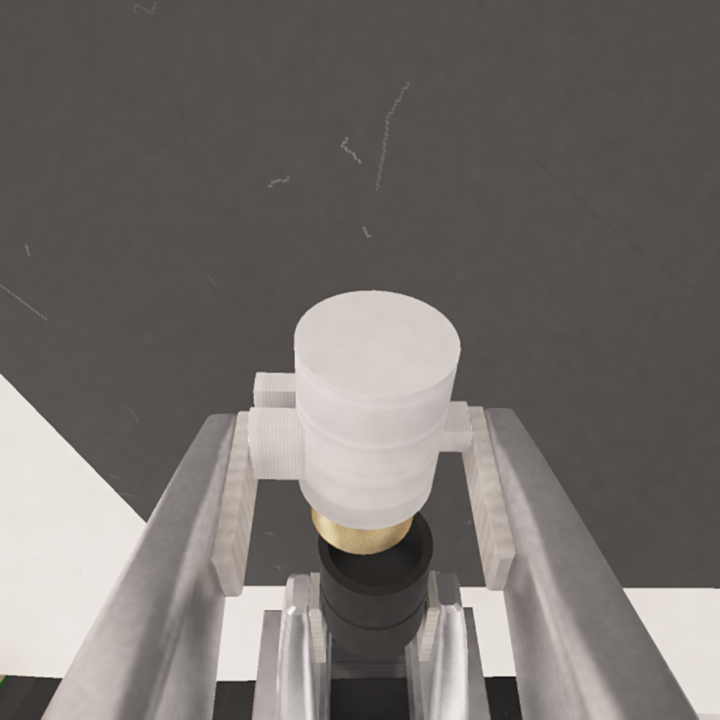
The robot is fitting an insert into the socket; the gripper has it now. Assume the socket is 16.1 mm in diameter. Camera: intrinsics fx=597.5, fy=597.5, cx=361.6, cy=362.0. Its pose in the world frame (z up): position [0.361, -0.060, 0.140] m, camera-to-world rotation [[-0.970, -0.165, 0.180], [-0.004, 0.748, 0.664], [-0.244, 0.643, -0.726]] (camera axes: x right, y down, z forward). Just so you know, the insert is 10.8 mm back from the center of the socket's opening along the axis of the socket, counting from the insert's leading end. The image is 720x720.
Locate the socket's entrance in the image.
x=375, y=540

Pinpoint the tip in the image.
x=361, y=510

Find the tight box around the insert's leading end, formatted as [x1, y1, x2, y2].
[313, 472, 409, 553]

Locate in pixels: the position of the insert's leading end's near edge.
x=360, y=554

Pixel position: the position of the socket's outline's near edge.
x=375, y=586

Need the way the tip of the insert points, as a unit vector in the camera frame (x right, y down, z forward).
[-0.05, 0.75, 0.66]

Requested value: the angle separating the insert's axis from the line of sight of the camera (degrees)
34.7 degrees

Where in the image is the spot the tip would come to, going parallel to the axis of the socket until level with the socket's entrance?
x=361, y=549

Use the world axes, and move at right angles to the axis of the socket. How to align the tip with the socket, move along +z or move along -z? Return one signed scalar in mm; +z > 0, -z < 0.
-2.1

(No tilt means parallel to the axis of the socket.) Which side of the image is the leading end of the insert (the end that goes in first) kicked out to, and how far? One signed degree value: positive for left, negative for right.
2.8°

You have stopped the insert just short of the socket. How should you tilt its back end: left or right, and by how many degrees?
Left, 2.8°

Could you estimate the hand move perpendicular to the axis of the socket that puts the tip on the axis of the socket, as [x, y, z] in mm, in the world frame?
[-1.9, 0.0, -2.1]

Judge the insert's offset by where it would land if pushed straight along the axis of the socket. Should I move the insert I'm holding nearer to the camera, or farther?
I should move it farther.

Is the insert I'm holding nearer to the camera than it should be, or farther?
It's nearer than it should be.

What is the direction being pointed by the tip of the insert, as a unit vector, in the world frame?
[0.05, 1.00, 0.01]

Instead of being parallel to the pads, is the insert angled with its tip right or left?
left
